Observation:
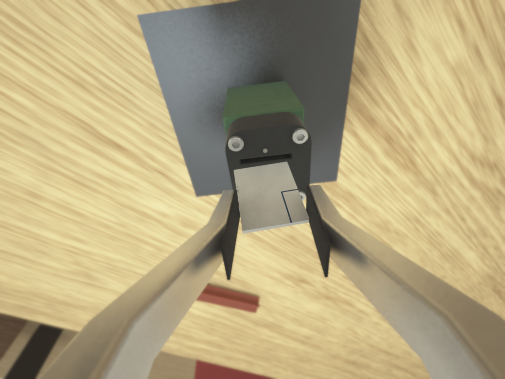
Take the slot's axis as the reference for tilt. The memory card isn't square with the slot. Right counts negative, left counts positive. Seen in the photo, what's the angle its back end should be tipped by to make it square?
4°
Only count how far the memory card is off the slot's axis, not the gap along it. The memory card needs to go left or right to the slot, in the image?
Right
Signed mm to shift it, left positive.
-3.0 mm
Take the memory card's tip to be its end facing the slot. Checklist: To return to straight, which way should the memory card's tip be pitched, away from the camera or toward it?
The tip should be pitched 11° away from the camera.
